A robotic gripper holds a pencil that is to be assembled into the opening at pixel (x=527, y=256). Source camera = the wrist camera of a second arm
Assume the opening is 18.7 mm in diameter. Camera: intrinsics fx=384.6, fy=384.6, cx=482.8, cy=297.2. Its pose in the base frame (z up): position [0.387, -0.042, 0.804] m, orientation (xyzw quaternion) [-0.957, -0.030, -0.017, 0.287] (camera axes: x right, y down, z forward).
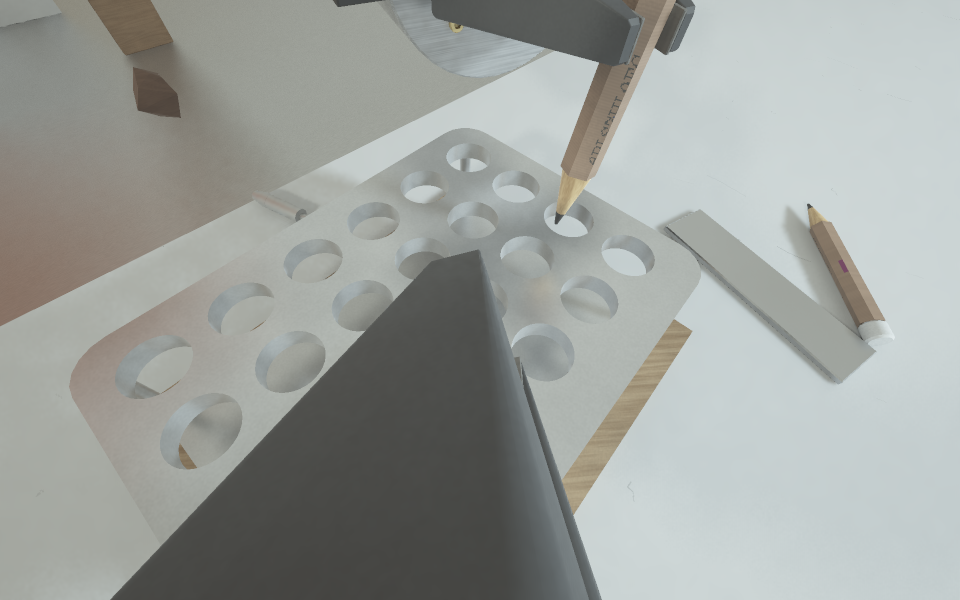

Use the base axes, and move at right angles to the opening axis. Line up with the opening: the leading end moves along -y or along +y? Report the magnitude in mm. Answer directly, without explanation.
5 mm -y
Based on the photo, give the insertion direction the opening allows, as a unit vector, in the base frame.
[0.00, 0.00, -1.00]
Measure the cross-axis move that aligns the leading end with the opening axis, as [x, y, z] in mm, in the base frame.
[-7.8, -5.4, 0.0]
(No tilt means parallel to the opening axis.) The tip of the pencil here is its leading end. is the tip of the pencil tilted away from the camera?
no
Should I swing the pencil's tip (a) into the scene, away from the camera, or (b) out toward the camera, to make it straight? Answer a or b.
a
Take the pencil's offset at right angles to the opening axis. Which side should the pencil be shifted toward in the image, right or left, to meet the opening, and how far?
Left, 6 mm
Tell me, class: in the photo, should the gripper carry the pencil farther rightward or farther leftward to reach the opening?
It should carry it farther leftward.
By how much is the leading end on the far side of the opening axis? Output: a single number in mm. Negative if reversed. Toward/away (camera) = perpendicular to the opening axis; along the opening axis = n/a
+7
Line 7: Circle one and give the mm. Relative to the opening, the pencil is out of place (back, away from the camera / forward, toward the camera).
Back, away from the camera, 7 mm
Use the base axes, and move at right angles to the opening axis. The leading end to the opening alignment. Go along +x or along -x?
-x
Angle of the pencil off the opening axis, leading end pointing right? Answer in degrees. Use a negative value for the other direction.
-6
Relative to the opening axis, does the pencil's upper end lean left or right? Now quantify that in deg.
6 degrees right
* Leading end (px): (555, 223)
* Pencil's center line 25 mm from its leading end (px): (585, 152)
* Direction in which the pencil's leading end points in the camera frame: [-0.19, 0.66, 0.73]
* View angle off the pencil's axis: 57 degrees
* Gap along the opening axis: 11 mm
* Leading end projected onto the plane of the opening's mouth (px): (549, 246)
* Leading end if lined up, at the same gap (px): (532, 234)
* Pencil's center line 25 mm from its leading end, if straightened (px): (574, 158)
